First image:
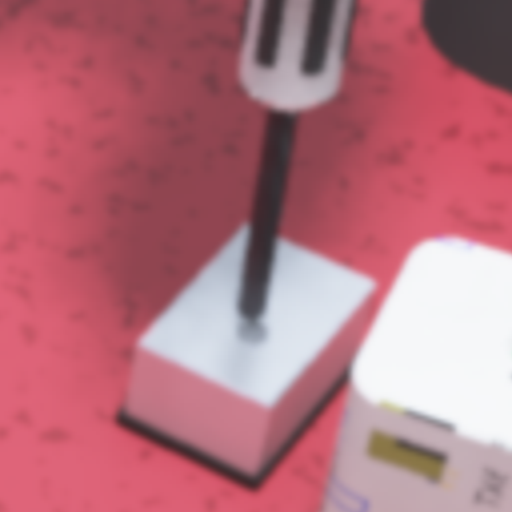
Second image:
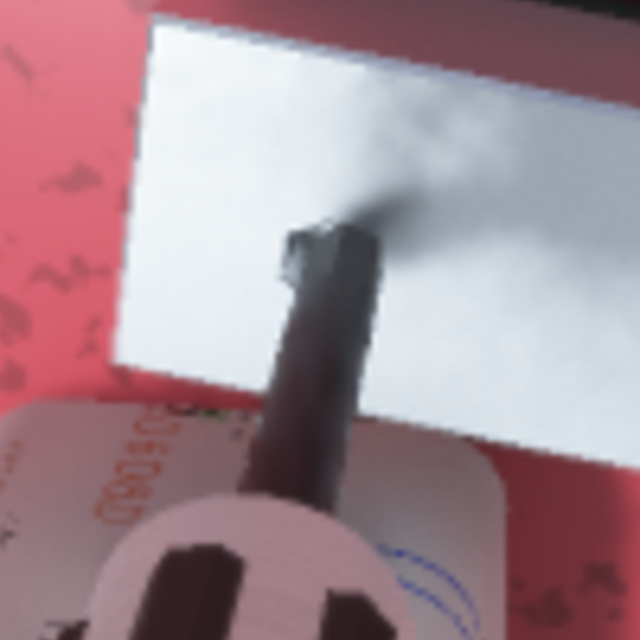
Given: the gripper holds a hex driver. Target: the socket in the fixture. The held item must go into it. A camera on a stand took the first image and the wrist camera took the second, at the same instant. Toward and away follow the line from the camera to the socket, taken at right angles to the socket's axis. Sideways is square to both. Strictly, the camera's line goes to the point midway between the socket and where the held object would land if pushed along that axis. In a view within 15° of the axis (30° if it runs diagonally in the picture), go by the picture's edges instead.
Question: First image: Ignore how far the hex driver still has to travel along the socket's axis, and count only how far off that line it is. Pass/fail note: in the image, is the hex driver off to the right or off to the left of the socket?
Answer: Off to the left

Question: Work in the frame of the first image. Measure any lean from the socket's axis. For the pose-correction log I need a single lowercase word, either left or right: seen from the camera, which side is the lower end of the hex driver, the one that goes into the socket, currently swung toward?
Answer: right

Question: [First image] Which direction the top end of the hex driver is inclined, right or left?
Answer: It is inclined to the left.

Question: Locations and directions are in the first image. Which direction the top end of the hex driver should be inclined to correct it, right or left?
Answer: It should be inclined to the right.

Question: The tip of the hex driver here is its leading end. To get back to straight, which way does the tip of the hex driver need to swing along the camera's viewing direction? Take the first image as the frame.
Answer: Away from the camera

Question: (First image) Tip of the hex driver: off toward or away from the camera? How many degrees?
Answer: Toward, 4°

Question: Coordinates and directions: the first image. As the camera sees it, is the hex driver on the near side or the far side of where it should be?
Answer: the far side

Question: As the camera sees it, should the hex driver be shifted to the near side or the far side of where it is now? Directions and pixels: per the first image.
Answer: the near side

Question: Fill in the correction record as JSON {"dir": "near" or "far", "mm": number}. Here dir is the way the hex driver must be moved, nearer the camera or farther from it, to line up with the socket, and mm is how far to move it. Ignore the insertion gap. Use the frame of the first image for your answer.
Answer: {"dir": "near", "mm": 2.7}

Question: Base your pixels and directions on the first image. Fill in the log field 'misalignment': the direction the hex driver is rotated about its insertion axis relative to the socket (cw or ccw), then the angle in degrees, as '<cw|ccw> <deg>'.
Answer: ccw 11
